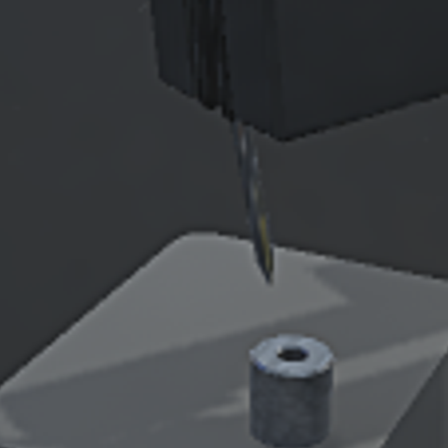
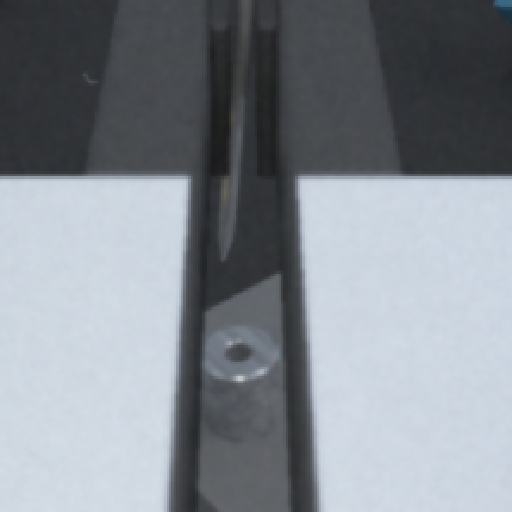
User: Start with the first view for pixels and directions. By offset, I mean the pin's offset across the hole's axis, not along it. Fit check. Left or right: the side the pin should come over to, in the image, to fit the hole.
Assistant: Right
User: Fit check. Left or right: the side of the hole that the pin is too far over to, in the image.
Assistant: Left
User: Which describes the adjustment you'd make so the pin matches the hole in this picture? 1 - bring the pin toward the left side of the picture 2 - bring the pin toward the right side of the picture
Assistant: 2
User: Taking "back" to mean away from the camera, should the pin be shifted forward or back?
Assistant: back
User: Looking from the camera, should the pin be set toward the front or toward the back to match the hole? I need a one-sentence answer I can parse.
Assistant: It should be set toward the back.
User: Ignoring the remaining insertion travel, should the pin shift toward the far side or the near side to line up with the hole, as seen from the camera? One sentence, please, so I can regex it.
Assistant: It should shift toward the far side.
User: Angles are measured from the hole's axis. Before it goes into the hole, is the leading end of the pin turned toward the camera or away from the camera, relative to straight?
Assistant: toward
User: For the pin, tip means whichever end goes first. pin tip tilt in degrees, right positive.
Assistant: 11
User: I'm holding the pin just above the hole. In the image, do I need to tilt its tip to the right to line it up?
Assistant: No
